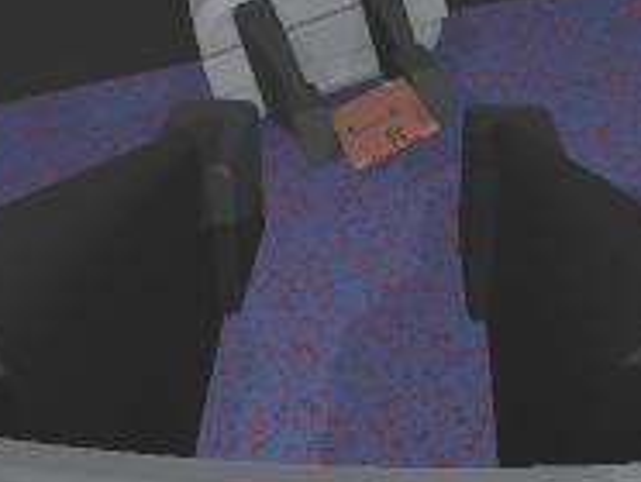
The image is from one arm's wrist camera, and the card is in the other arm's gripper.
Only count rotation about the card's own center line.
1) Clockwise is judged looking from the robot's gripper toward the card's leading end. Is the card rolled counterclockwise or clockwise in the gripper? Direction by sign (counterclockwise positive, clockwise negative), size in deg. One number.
-6.7

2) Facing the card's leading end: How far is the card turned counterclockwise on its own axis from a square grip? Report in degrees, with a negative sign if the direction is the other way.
+6.7
